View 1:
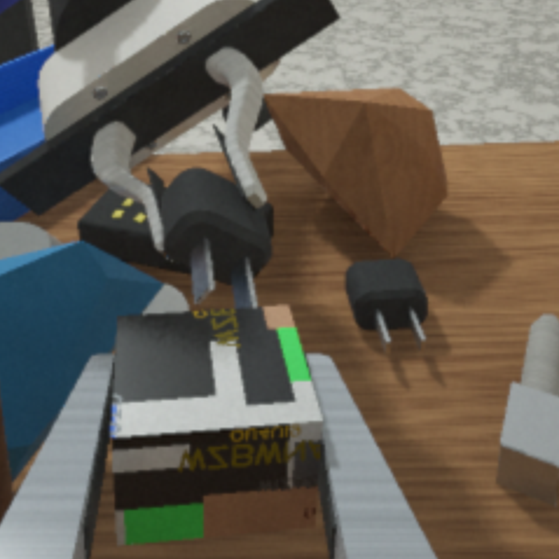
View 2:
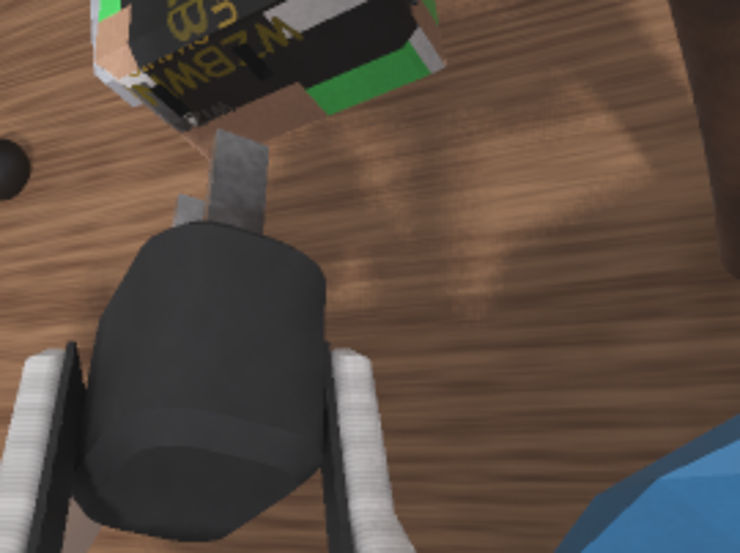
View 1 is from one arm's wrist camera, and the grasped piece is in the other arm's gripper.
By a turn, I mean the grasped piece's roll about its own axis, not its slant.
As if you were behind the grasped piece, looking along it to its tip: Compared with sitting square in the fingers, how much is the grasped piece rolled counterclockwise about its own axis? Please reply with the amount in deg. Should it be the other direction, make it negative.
-23
